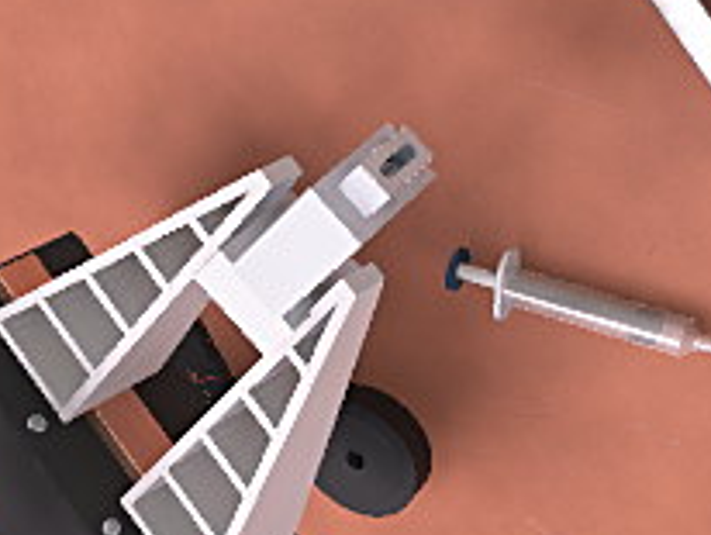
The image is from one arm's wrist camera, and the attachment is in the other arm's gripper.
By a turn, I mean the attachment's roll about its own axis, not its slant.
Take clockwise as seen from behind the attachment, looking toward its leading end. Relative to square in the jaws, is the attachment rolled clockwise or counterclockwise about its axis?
Clockwise

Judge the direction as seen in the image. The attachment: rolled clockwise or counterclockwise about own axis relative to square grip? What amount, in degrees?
Counterclockwise, 10.2°

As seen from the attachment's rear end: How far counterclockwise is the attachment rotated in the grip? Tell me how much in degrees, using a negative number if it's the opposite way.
-10.2
